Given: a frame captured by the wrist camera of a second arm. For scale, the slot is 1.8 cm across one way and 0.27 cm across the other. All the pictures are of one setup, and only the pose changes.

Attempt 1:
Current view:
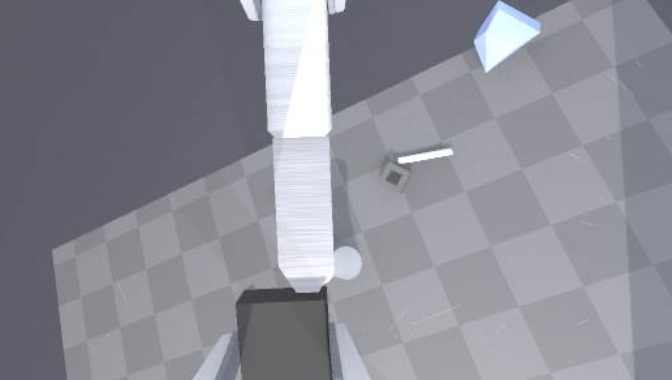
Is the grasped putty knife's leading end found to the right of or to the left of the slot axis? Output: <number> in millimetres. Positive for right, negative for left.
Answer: 7
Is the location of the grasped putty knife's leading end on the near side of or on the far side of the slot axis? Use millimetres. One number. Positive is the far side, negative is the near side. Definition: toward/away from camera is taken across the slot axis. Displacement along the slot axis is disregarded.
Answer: -1

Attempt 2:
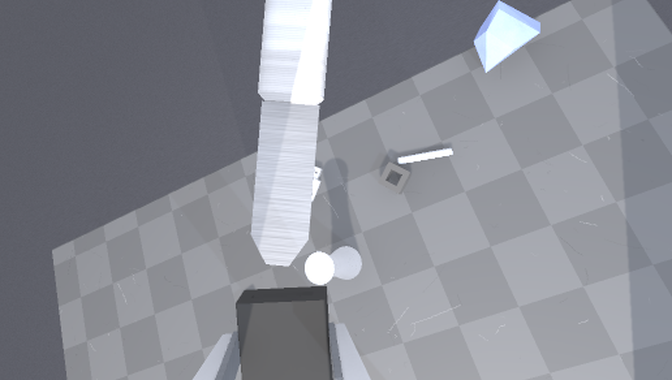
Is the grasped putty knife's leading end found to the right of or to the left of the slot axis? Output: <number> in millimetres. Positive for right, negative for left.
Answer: -1
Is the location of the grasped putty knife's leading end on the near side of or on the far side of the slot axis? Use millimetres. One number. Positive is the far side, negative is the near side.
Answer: -4

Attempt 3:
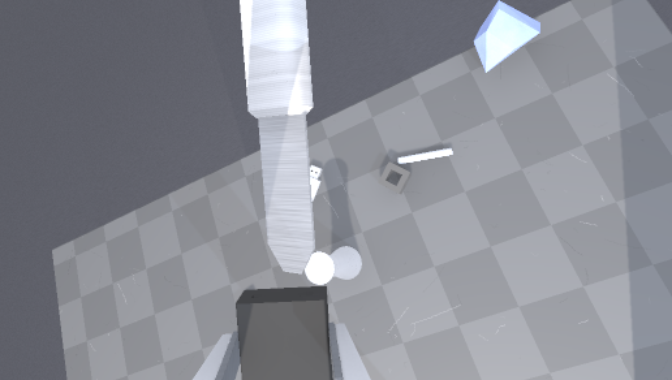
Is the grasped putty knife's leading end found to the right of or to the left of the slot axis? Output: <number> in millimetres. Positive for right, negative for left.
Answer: 3
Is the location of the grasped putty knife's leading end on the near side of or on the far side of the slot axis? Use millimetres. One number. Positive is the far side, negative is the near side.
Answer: -1

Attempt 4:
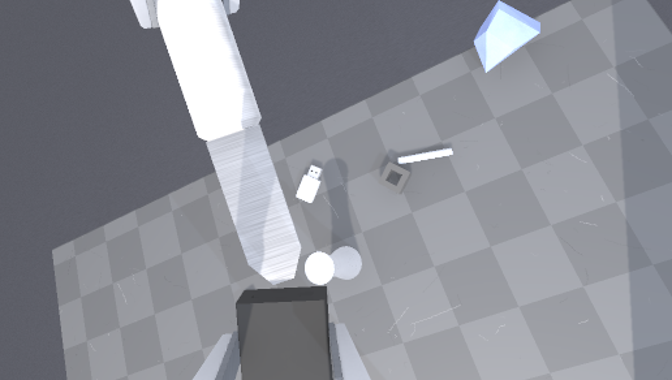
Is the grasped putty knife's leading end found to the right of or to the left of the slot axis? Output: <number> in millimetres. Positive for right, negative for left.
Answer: 1
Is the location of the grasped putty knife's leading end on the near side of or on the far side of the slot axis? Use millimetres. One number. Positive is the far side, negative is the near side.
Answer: 0

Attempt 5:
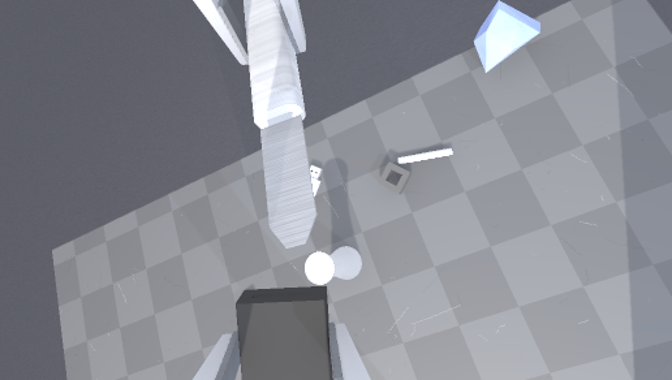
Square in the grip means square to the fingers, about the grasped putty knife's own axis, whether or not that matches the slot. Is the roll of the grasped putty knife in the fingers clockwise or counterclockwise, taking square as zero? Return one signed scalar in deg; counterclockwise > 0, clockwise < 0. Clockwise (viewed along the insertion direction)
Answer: -9
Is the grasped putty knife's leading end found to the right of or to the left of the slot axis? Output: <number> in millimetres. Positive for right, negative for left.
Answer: 5
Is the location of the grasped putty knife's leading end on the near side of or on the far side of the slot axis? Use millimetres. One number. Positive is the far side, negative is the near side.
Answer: 5

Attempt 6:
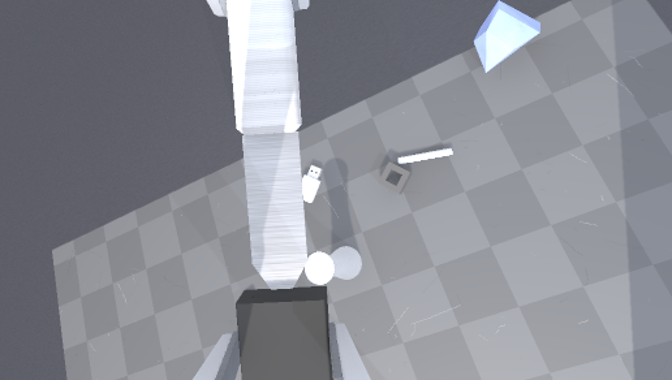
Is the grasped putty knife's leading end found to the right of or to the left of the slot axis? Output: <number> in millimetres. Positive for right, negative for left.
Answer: 0
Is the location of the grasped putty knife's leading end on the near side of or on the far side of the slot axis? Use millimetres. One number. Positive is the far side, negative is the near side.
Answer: 0

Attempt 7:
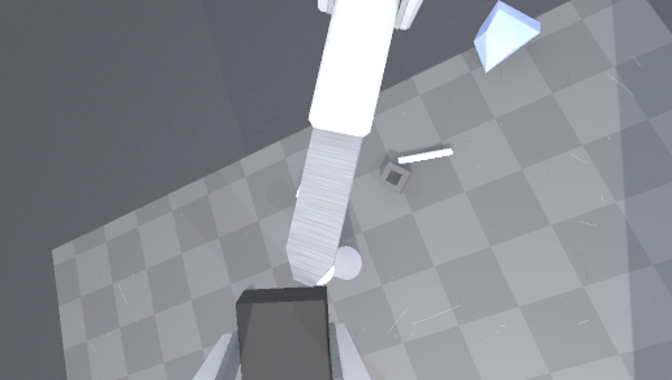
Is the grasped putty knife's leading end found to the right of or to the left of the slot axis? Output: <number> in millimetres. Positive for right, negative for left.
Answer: 6

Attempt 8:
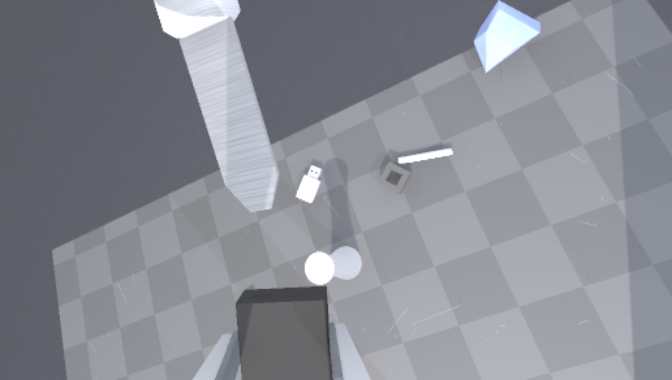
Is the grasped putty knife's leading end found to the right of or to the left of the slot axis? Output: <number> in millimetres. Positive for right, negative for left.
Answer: -4
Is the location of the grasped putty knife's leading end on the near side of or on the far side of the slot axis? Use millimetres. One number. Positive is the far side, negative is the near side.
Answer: -16
